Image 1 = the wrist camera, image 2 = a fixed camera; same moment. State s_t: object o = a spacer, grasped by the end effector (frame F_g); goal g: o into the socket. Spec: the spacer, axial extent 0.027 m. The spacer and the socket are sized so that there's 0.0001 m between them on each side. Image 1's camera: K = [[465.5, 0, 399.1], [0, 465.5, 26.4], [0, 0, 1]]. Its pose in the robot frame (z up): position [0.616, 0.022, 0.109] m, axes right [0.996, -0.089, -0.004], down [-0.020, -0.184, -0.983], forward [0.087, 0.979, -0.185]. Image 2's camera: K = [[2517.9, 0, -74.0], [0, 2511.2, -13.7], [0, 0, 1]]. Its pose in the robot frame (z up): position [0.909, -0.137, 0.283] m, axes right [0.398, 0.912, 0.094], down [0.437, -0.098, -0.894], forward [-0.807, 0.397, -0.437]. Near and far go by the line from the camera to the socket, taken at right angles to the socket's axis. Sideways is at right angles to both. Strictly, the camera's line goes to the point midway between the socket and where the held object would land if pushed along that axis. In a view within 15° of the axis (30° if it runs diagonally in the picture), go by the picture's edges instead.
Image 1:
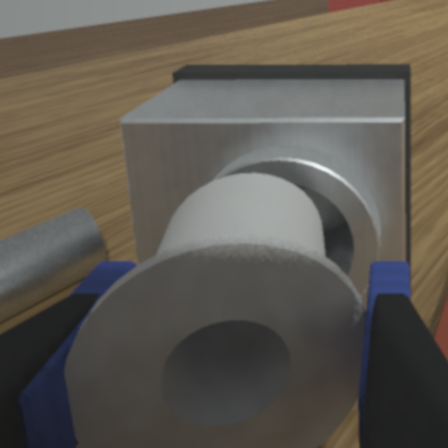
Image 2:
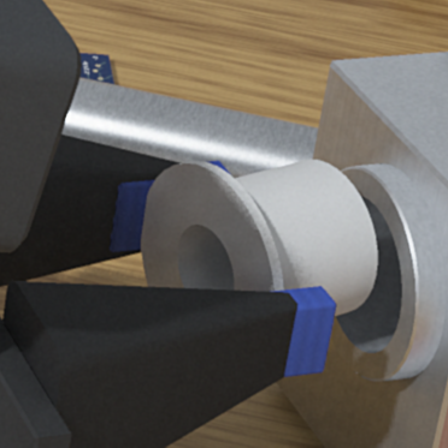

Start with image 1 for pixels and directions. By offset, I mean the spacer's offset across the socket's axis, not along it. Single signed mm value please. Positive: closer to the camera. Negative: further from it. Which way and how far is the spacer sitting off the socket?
2.7

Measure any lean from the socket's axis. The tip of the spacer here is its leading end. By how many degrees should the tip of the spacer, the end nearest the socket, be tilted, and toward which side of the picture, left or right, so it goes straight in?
12° to the right

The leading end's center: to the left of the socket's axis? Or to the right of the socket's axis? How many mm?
Left, 6.9 mm
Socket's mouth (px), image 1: (283, 247)
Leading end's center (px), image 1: (246, 242)
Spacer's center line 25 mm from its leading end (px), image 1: (229, 362)
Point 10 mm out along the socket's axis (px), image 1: (269, 284)
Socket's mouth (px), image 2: (362, 273)
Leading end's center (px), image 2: (324, 236)
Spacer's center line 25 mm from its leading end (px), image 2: (213, 267)
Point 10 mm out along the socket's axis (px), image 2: (311, 279)
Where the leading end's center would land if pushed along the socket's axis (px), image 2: (353, 233)
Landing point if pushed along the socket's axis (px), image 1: (255, 224)

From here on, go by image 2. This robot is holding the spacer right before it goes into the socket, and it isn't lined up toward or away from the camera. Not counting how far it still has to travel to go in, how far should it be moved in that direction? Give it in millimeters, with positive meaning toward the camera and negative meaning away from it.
+1.2 mm

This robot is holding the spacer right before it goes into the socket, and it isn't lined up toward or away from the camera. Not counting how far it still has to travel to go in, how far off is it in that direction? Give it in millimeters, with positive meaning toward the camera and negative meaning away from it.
-1.2 mm

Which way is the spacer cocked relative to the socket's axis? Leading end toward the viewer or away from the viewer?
Away
